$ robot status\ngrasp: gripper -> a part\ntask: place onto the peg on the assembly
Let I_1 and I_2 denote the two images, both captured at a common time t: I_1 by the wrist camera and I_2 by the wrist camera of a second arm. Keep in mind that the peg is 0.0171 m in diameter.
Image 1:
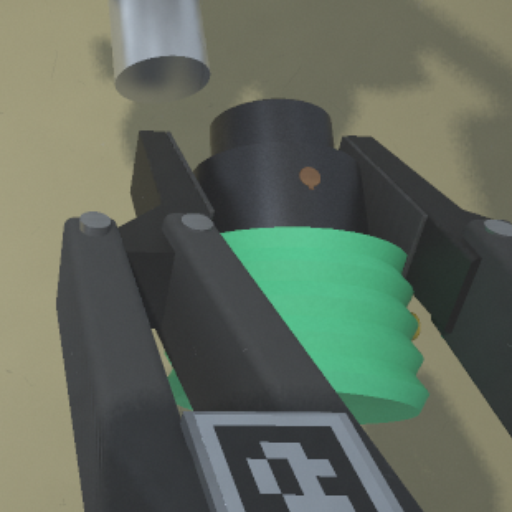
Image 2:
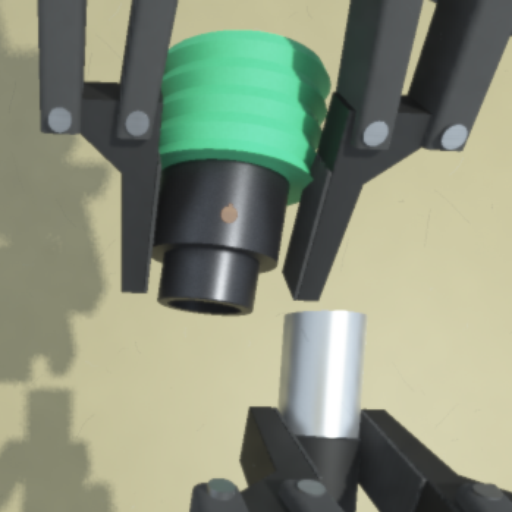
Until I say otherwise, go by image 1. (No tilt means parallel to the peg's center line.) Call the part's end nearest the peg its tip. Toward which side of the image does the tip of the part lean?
Right
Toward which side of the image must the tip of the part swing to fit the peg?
Left
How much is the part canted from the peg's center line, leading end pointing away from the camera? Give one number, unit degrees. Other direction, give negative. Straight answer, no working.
+2
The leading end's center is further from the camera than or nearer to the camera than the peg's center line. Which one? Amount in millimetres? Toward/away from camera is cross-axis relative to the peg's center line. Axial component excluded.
Further, 20.3 mm
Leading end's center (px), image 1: (268, 126)
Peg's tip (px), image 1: (162, 80)
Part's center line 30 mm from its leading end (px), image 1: (280, 272)
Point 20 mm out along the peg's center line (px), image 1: (173, 181)
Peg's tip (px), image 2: (325, 316)
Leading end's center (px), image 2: (204, 307)
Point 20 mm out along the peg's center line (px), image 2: (331, 222)
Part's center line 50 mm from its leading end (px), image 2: (236, 91)
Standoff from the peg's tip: 2.4 mm
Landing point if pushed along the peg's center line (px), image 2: (203, 317)
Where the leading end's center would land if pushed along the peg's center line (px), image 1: (266, 115)
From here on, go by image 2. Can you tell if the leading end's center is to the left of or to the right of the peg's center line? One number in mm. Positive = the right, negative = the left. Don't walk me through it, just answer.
-26.5
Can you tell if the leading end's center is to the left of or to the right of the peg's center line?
Left
